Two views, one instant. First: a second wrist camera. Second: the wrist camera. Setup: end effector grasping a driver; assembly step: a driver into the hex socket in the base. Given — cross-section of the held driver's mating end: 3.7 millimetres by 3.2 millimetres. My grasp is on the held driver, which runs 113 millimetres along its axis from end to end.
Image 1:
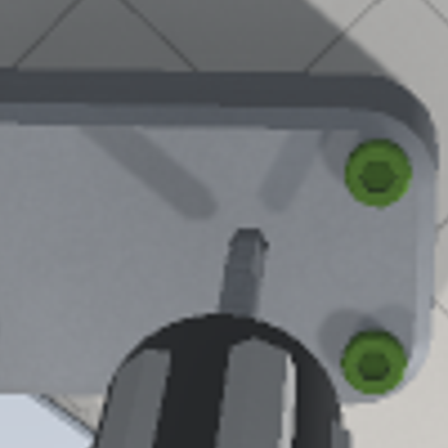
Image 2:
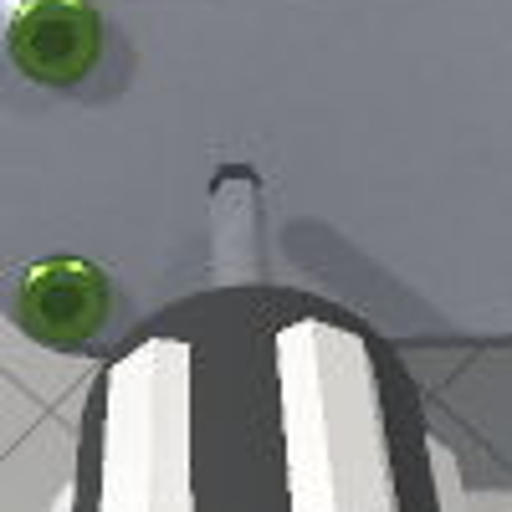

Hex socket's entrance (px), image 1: (248, 245)
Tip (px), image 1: (246, 255)
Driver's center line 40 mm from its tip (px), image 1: (223, 416)
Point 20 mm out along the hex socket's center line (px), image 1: (229, 316)
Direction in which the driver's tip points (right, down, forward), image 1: [0.07, -0.39, 0.92]
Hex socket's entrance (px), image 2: (235, 187)
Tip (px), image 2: (237, 201)
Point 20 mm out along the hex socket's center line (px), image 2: (254, 286)
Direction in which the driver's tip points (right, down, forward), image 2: [0.06, -0.39, 0.92]
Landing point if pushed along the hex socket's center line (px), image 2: (234, 187)
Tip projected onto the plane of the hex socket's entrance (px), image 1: (249, 245)
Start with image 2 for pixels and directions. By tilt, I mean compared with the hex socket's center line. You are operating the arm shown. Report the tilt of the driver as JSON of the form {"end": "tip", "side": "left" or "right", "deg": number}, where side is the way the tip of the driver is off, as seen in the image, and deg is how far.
{"end": "tip", "side": "right", "deg": 2}
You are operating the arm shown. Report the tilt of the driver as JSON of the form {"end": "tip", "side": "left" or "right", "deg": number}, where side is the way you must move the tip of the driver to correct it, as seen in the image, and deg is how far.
{"end": "tip", "side": "left", "deg": 2}
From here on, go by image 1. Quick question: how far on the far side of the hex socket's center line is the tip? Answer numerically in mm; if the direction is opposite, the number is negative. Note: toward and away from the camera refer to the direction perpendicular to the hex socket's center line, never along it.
0.0
